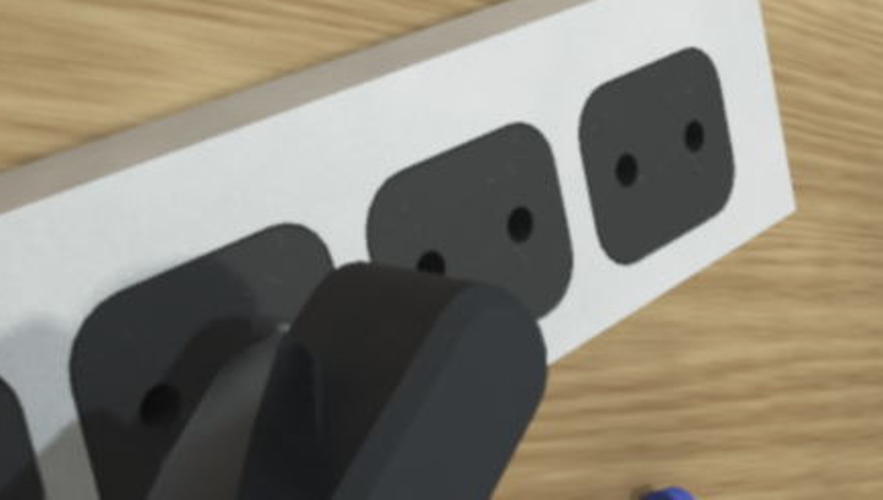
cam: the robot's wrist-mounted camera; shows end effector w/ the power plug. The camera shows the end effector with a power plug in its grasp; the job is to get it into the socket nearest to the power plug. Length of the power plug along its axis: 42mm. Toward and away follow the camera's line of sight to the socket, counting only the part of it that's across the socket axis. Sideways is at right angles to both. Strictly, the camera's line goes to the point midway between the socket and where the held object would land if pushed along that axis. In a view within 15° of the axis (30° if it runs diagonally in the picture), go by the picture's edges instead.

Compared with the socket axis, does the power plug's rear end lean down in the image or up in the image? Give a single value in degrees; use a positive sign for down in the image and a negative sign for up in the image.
0
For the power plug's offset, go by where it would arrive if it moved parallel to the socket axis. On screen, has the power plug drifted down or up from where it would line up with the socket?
Down
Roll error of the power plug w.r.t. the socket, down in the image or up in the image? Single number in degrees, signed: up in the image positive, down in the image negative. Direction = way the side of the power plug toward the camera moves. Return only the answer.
-33
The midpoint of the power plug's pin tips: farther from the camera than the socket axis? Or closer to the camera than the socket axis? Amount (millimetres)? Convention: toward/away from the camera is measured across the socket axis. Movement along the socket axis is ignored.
Closer, 3 mm
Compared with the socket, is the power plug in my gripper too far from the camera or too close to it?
It's too close to the camera.
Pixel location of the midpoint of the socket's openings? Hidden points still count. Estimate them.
[225, 374]
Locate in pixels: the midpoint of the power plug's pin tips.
[218, 396]
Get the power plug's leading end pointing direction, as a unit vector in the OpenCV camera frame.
[-0.66, 0.04, 0.75]
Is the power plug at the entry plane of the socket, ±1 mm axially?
No
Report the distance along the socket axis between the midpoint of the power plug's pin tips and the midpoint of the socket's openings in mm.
5 mm
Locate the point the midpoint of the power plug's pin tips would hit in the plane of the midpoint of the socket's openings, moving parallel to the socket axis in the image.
[197, 389]
